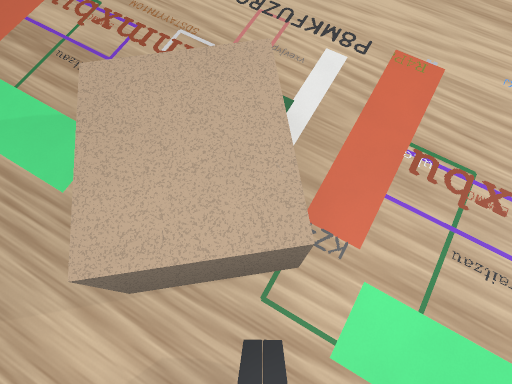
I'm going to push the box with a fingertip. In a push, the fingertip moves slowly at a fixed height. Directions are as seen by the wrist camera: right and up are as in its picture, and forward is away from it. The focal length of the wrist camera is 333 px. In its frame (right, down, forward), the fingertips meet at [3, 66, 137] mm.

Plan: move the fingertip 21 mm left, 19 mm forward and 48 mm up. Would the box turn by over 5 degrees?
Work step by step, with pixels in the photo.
The push goes from [262, 351] to [217, 230].
In the photo, it goes mostly up.
The center of mass is at [196, 172]. Projected to the push's height, it's at [202, 184].
The push's line passes through the center of mass.
Pushing up, through the center of mass, slides it with almost no turn.
Answer: No

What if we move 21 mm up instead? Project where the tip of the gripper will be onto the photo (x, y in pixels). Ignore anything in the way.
[262, 301]

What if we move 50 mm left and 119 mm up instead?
[142, 62]
